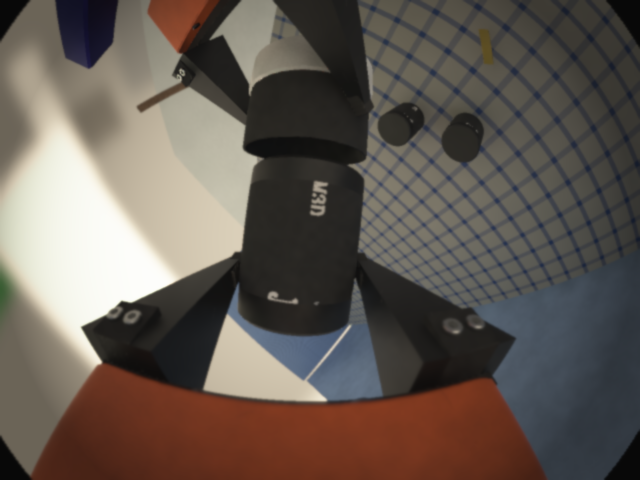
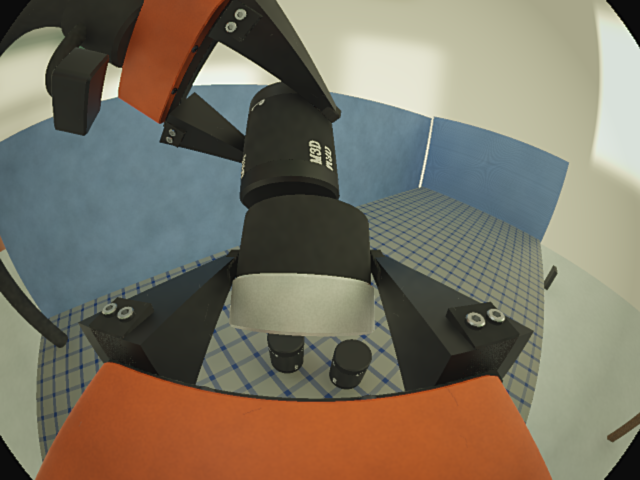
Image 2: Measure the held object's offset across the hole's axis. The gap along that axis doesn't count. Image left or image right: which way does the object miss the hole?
Image left
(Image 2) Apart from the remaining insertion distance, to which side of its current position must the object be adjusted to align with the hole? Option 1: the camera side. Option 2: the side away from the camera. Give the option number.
2
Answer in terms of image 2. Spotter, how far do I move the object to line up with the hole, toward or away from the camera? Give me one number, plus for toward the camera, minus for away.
-3.4 mm
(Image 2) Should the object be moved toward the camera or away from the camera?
away from the camera
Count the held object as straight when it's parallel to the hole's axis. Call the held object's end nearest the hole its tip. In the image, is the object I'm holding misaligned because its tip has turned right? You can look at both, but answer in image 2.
Yes
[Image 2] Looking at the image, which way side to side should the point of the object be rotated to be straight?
Left
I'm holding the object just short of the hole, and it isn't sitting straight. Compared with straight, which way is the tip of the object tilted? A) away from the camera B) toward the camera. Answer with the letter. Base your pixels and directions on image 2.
A
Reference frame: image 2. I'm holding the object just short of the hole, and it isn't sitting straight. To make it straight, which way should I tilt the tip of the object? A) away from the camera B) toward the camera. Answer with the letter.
B
